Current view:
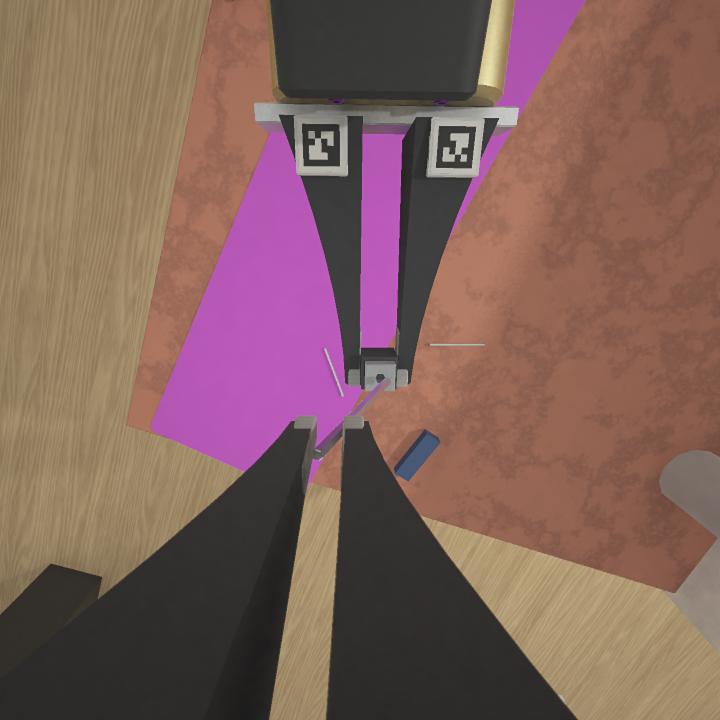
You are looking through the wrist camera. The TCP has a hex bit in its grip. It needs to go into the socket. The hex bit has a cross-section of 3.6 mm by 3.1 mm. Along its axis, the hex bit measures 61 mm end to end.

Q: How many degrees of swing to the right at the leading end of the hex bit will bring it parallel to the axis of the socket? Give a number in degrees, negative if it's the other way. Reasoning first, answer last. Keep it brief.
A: Leading end at (387, 381)
50 mm back along its center line: (334, 436)
If it were straight, that would be at (403, 442)
The difference has a component of 65.7 px to the left
At about 3.55 px/mm, that's 65.7 / 3.55 = 18.5 mm
Its tail end leans asin(18.5 / 50) = 22° that way, so its leading end points to the right
Answer: -22
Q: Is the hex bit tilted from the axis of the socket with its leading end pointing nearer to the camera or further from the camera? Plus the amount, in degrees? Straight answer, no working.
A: further, 6°
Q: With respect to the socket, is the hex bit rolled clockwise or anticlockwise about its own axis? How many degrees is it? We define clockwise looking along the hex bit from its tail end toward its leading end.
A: Can't tell exactly from this view: somewhere between 16° clockwise and 13° anticlockwise. A closer look or another angle would help.
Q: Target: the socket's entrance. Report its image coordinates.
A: (380, 378)
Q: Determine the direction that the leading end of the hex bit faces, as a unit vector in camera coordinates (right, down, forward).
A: [0.36, -0.26, 0.89]
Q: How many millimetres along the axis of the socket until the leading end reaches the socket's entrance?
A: 3.4 mm
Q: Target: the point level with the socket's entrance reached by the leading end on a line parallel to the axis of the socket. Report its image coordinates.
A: (386, 378)
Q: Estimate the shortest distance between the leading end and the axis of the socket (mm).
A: 2.6 mm
